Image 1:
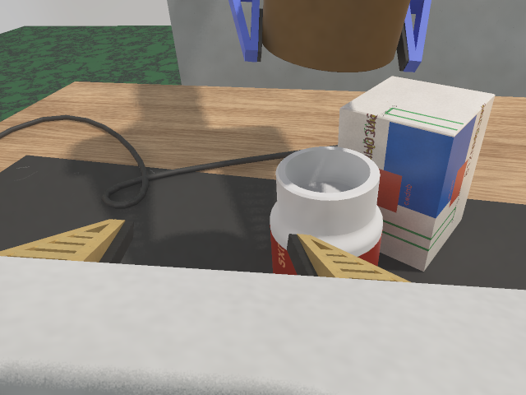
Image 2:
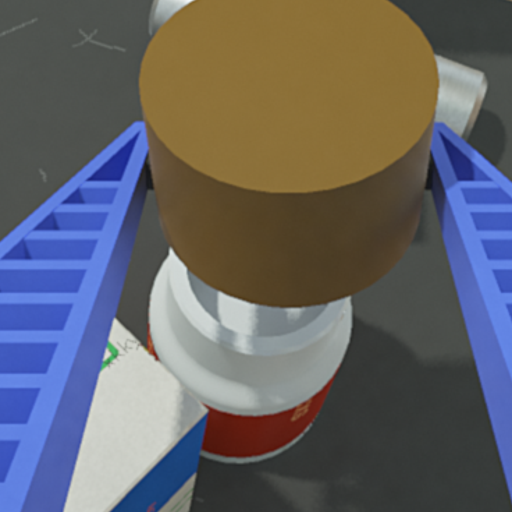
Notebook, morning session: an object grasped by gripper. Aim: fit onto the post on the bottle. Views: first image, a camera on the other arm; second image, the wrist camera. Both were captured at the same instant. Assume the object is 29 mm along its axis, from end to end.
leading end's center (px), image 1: (327, 44)
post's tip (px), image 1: (327, 169)
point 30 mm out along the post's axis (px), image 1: (329, 90)
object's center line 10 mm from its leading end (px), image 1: (332, 12)
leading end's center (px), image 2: (289, 193)
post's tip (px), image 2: (262, 263)
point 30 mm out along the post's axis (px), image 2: (280, 188)
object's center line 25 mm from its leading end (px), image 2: (289, 91)
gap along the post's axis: 43 mm
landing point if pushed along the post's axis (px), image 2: (261, 302)
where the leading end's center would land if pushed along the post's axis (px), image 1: (323, 158)
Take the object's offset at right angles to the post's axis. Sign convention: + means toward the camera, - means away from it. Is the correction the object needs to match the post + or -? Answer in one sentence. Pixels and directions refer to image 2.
The correction is -.
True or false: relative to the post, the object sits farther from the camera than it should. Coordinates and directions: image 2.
False
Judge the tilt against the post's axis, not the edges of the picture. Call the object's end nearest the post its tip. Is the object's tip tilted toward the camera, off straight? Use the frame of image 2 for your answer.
Yes.
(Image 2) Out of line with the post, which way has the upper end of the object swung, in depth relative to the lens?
Away from the lens
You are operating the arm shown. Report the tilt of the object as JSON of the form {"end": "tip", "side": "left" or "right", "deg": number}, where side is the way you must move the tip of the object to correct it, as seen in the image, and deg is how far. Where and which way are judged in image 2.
{"end": "tip", "side": "left", "deg": 8.5}
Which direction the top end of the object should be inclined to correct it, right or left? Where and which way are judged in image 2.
It should be inclined to the right.
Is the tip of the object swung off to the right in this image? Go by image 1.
No.
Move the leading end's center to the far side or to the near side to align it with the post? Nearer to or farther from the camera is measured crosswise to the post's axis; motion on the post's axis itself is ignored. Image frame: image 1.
near side
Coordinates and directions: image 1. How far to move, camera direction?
8 mm toward the camera.
